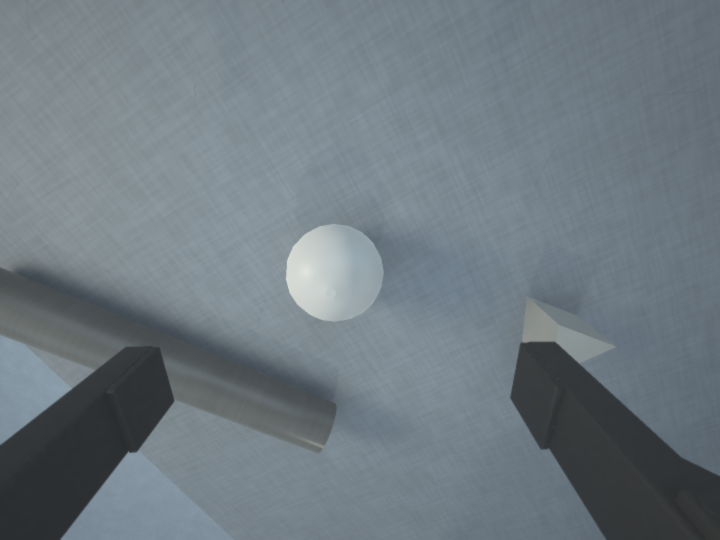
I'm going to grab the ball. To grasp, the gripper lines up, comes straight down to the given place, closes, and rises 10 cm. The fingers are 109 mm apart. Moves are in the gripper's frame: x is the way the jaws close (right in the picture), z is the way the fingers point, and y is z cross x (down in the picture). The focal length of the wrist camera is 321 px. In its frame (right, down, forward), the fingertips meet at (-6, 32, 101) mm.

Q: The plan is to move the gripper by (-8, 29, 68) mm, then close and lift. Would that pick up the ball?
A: No
